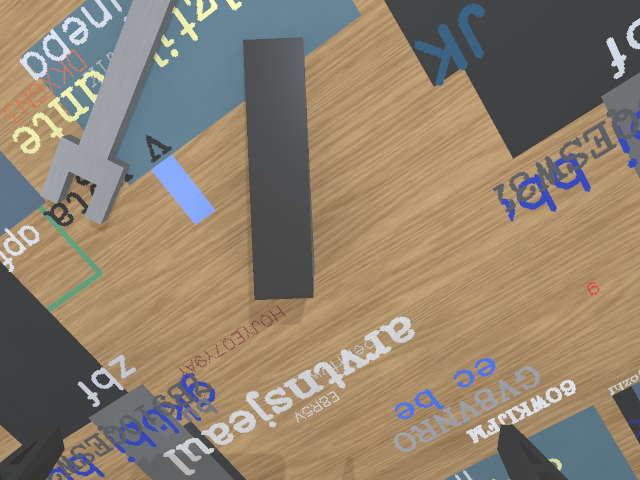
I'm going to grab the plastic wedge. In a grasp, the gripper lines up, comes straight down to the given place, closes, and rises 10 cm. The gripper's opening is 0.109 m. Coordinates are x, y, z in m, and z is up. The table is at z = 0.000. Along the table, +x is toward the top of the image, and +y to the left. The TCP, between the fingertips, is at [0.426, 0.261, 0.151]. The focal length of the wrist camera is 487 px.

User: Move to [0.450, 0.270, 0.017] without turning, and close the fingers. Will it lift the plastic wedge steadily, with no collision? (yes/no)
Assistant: yes

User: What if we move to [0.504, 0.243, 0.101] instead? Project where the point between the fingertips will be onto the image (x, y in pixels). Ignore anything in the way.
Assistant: [348, 98]

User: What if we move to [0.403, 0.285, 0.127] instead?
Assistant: [210, 440]

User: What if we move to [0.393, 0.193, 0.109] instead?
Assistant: [485, 425]

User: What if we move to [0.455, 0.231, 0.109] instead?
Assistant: [386, 263]

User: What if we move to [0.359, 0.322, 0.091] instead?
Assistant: [148, 461]

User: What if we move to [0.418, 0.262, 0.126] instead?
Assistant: [284, 398]

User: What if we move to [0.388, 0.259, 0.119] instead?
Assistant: [298, 460]
